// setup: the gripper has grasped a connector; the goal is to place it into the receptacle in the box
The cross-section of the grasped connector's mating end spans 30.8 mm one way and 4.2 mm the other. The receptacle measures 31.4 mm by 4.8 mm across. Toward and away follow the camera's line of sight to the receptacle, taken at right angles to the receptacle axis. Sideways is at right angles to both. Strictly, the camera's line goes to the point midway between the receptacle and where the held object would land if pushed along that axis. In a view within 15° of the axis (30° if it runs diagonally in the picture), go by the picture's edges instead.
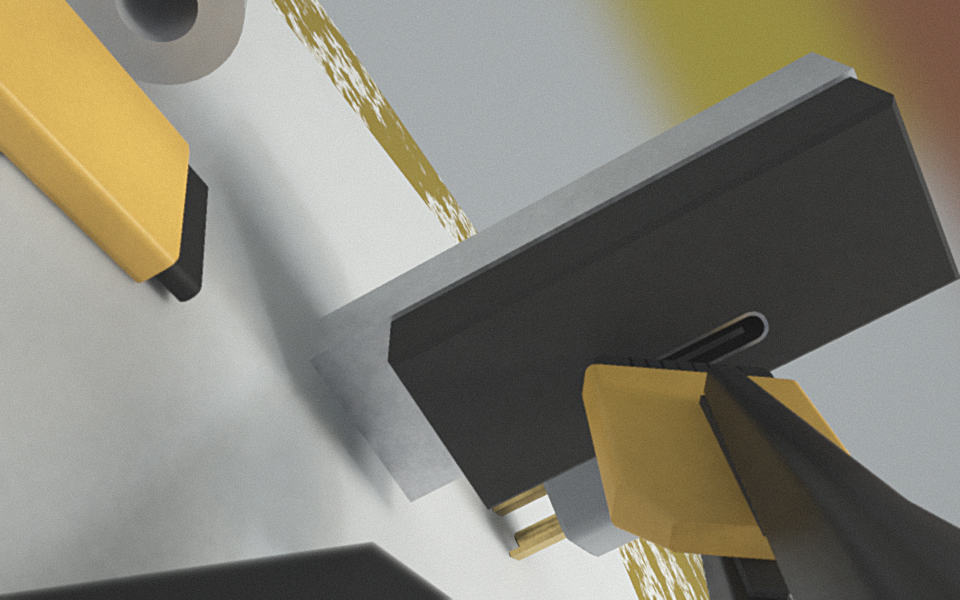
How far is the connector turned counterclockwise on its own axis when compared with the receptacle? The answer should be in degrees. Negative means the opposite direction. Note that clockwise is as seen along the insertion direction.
-33.9
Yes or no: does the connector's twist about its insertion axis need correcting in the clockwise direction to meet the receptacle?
No
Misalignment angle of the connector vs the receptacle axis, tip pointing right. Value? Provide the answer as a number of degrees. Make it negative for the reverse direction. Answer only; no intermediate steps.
1.3
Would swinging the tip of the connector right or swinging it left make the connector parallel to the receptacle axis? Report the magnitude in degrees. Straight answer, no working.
left, 1.3°
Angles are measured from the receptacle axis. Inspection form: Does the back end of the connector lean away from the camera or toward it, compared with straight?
The back end leans 3.7° toward the camera.
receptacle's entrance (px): [679, 364]
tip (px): [681, 372]
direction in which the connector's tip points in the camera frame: [0.00, -0.35, 0.94]
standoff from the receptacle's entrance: 2.7 mm
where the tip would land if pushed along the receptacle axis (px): [677, 364]
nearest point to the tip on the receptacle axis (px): [683, 371]
